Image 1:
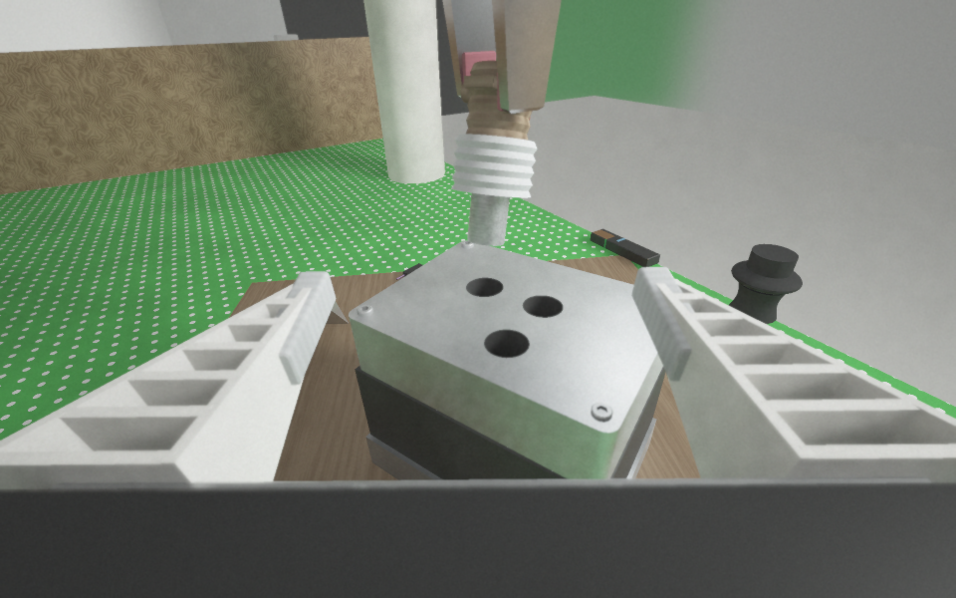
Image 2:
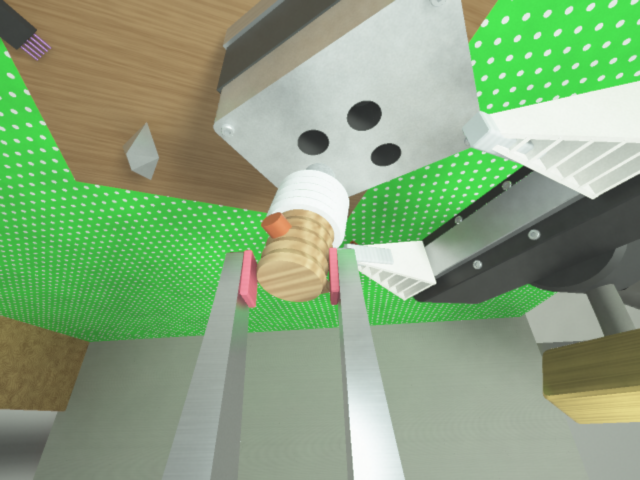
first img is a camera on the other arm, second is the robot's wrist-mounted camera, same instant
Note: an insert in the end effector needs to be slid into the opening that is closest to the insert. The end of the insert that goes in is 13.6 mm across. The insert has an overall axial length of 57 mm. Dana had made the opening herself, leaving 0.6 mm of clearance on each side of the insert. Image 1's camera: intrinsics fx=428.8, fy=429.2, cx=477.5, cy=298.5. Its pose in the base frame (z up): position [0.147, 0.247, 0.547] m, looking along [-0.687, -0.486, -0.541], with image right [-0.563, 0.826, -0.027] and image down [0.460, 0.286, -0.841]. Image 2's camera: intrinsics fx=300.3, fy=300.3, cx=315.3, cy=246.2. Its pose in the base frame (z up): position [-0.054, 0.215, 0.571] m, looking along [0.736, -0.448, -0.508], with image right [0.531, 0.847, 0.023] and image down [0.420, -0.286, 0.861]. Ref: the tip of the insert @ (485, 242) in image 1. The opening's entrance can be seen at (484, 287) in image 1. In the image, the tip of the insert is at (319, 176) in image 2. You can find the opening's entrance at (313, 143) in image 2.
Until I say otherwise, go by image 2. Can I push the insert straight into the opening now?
Not yet. Swing the insert's tail end 11° right and 13° to the far side, pivoting on its tip. Move the insert 0.0024 m left. Then guide it straight in.
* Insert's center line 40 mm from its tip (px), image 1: (498, 124)
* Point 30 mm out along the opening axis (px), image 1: (483, 215)
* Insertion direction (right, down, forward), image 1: [0.03, 0.84, 0.54]
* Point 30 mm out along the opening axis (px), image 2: (314, 193)
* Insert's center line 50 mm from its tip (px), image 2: (294, 264)
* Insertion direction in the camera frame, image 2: [-0.02, -0.86, 0.51]
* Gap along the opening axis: 0.0205 m
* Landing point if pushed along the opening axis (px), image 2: (318, 143)
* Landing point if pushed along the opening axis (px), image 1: (486, 290)
